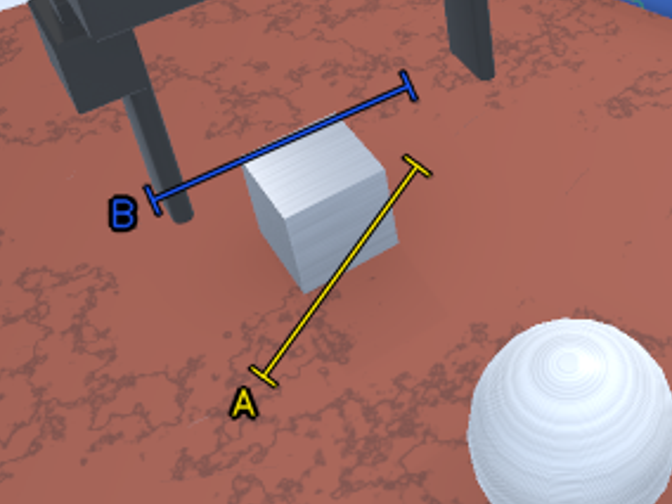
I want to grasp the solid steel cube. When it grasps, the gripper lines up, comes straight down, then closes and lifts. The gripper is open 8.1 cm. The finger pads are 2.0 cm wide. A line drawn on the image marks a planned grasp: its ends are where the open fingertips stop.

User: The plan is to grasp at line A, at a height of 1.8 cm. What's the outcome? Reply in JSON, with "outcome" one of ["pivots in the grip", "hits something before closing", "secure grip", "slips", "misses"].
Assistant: {"outcome": "slips"}
